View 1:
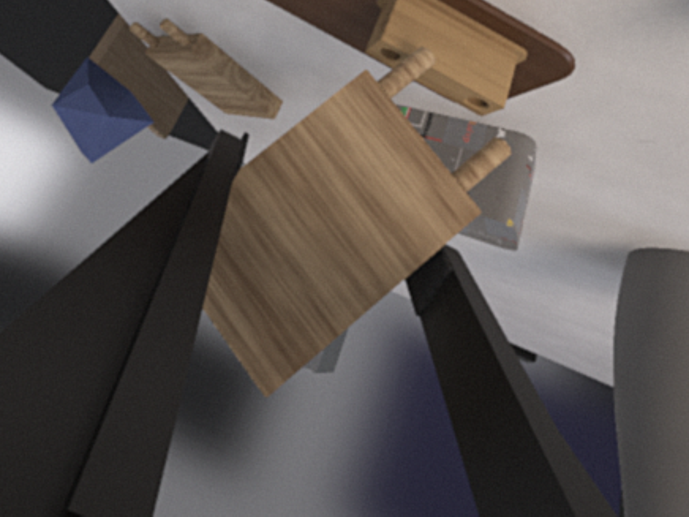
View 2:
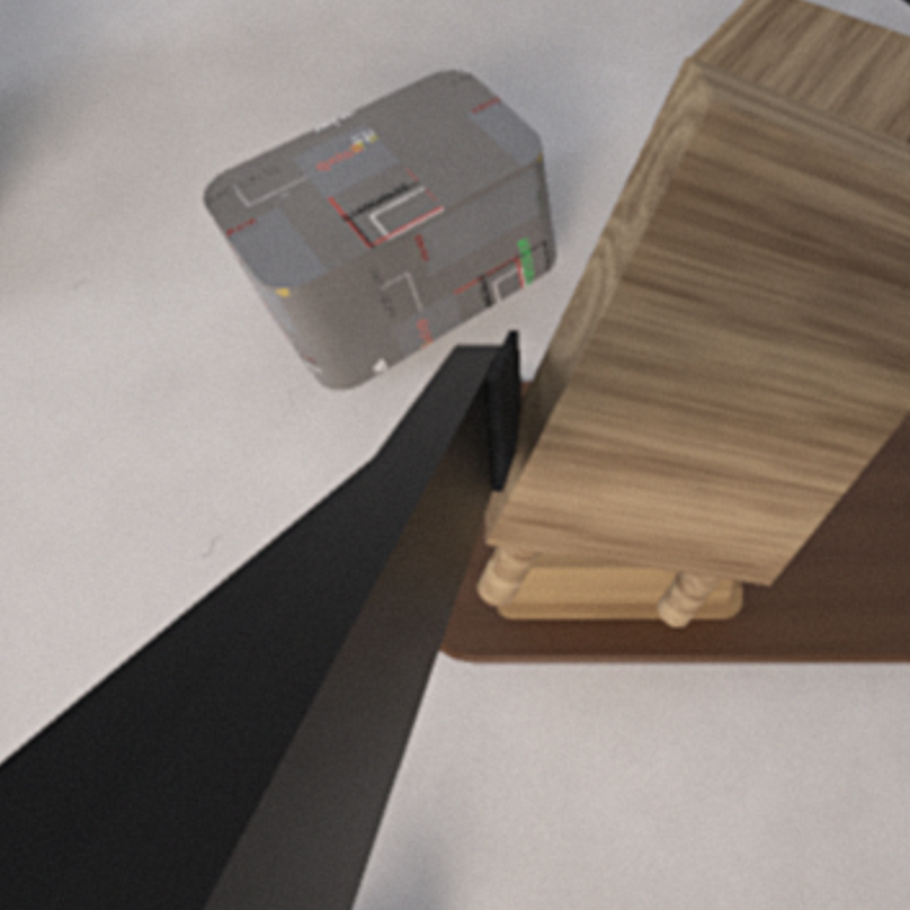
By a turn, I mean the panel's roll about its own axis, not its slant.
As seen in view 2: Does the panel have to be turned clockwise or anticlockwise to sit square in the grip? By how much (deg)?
Clockwise, 11°
